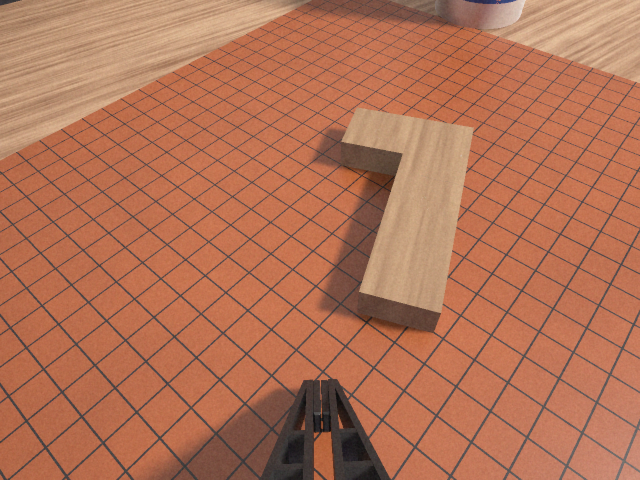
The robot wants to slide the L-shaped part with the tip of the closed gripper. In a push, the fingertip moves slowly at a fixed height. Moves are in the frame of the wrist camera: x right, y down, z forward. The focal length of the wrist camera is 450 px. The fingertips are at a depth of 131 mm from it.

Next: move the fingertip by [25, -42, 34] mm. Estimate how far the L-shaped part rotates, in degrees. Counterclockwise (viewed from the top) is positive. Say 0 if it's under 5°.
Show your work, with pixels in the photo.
The push goes from [320, 388] to [387, 242].
In the photo, it goes mostly up.
The center of mass is at [411, 192].
The push's line passes through the center of mass.
Pushing up, through the center of mass, slides it with almost no turn.
Answer: 0
